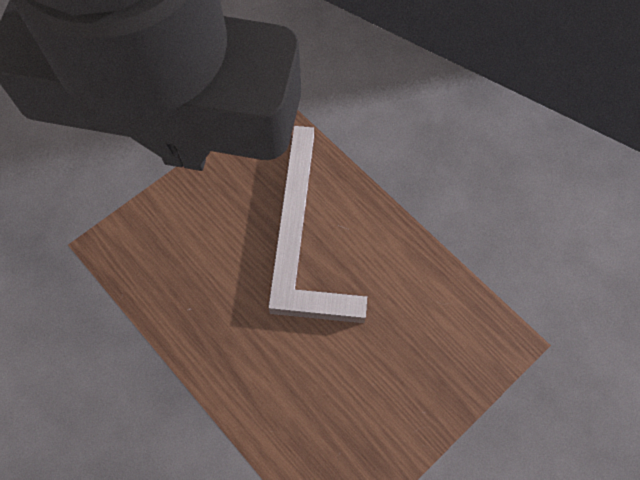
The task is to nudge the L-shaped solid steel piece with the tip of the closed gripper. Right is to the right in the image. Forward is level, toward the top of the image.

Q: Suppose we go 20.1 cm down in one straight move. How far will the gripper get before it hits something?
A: About 18.7 cm
